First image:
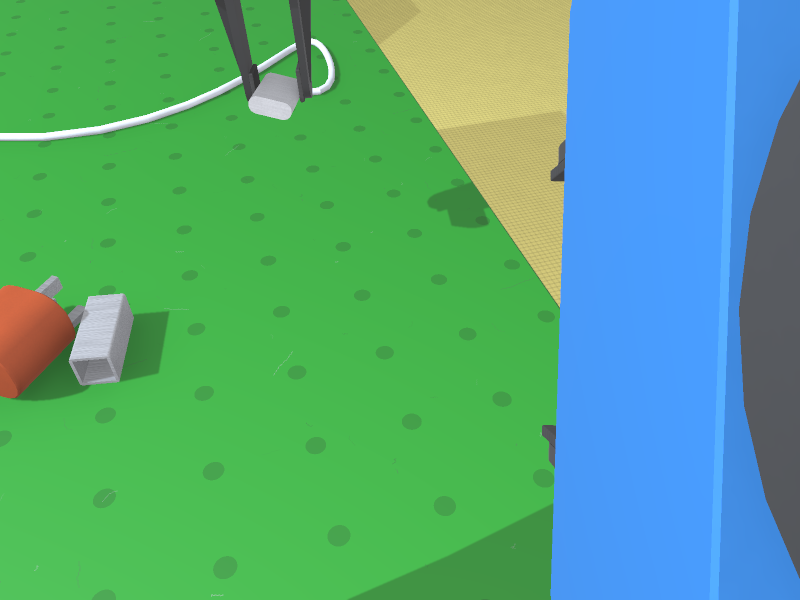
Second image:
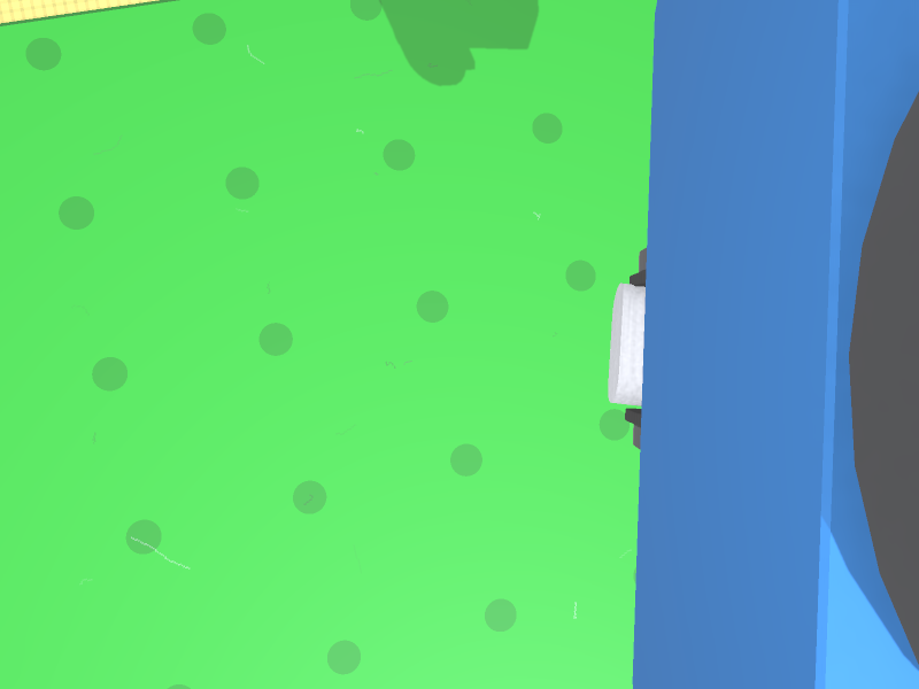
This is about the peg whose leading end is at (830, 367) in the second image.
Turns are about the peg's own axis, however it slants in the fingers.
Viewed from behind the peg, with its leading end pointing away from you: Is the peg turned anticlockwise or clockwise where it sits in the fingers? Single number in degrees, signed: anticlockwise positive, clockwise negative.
17
